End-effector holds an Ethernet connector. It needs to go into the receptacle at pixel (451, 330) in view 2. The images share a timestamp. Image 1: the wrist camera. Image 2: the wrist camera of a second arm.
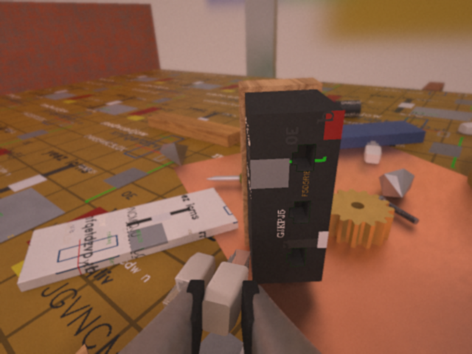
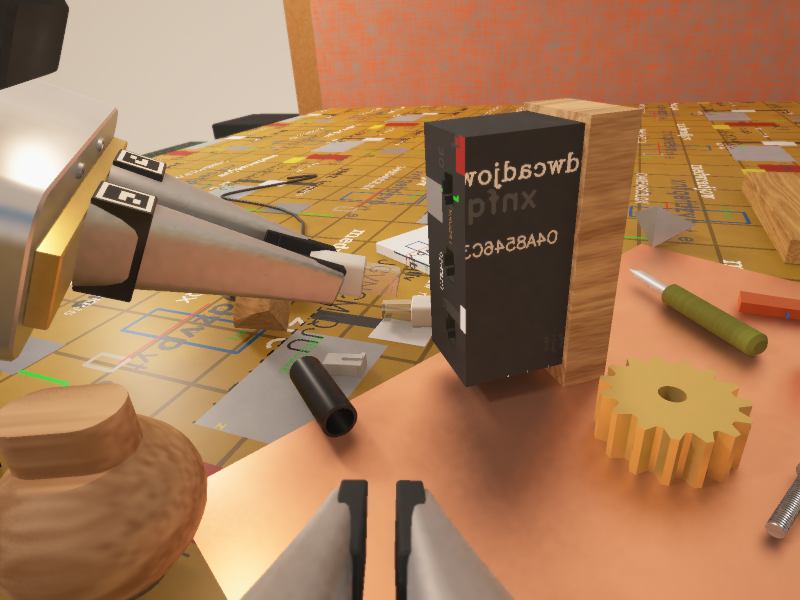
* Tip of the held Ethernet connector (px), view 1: [242, 261]
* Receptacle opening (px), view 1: [298, 257]
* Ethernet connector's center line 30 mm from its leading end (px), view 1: [222, 302]
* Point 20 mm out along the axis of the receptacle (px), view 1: [307, 288]
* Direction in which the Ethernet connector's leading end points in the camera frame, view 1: [0.27, -0.24, 0.93]
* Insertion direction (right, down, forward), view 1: [-0.01, -0.47, 0.88]
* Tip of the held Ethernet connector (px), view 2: [398, 282]
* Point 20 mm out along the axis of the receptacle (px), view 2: [403, 340]
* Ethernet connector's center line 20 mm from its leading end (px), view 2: [352, 275]
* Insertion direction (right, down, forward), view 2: [0.95, -0.19, 0.23]
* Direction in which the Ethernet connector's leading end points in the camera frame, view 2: [0.98, 0.15, 0.09]
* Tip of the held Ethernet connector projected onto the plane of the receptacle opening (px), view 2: [425, 277]
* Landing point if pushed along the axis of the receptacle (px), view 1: [241, 243]
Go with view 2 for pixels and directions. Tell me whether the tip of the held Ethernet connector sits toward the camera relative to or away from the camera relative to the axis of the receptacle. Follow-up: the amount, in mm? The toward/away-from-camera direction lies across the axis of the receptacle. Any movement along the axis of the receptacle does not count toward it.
Away, 20 mm
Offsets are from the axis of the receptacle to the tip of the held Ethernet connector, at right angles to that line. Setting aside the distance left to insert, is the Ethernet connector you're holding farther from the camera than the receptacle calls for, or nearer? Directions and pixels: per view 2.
Farther
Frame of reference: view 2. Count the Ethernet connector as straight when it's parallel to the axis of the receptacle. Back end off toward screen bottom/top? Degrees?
Toward screen top, 20°
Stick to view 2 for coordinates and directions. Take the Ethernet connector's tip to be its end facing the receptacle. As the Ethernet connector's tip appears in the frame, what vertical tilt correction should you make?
Tip tilted up
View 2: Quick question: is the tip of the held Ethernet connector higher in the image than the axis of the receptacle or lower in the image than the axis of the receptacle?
Higher
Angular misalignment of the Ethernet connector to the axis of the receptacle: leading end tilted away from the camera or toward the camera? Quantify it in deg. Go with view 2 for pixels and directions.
Toward, 7°
